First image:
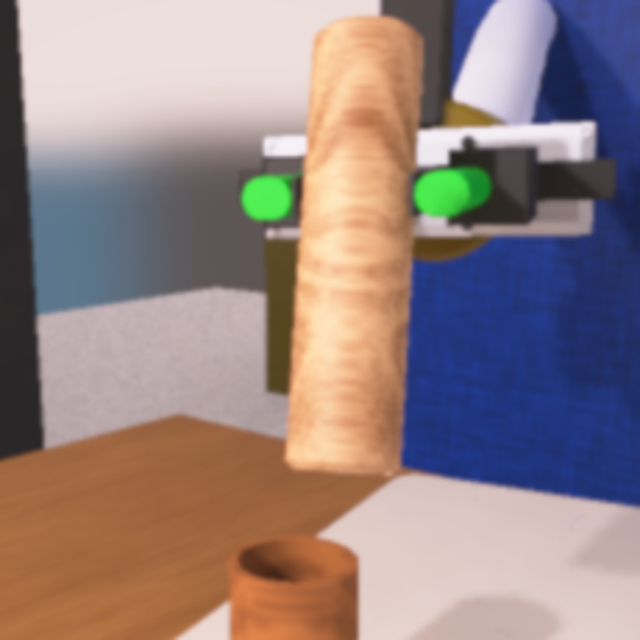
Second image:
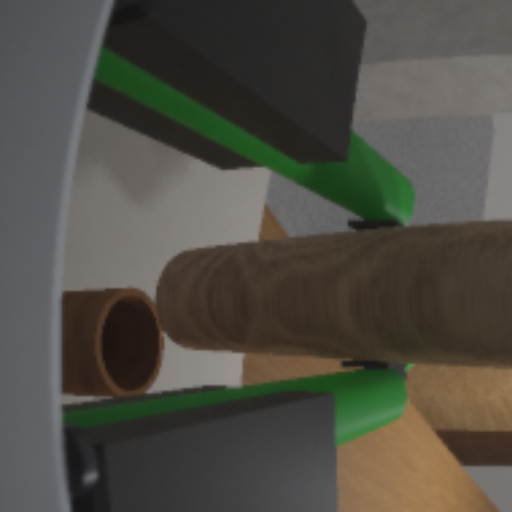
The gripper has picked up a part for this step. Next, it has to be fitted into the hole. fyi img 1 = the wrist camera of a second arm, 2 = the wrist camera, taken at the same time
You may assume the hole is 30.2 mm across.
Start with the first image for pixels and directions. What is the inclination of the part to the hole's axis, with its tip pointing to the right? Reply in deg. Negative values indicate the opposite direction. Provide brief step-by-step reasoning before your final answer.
Tip at [342, 471]
50 mm back along its center line: [353, 283]
If it were straight, that would be at [343, 280]
The difference has a component of 11.4 px to the right
At about 3.91 px/mm, that's 11.4 / 3.91 = 2.9 mm
Its back end leans asin(2.9 / 50) = 3° that way, so its tip points to the left
Answer: -3

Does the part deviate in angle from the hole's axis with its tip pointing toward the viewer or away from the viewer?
toward

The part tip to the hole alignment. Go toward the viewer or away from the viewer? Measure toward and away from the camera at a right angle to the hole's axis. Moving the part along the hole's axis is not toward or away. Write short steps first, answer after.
The first image: tip at [342, 471], hole at [293, 559]
The second image: tip at [192, 299], hole at [131, 343]
Let g be the gap along the axis, d the offset away from the first image's camera, and s the offset to the right in the first image
s ≈ 12.7 mm
In the first image it looks 22.7 mm out along the axis: 0.92 g + 0.38 d - 0.01 s = 22.7
In the second image it looks 19.0 mm out along the axis: 0.74 g - 0.65 d - 0.18 s = 19.0
Solving: g = 26.1 mm, d = -3.1 mm
Answer: away
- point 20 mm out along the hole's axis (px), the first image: [293, 489]
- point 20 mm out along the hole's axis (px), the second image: [177, 343]
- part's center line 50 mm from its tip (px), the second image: [302, 296]
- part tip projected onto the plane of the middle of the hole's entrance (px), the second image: [132, 301]
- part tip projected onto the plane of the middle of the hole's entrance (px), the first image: [341, 564]

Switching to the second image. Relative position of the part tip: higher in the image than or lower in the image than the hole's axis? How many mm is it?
higher, 13.1 mm

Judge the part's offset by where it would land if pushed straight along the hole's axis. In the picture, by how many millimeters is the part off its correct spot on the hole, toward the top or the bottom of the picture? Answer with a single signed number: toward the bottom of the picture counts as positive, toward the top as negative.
-13.1 mm
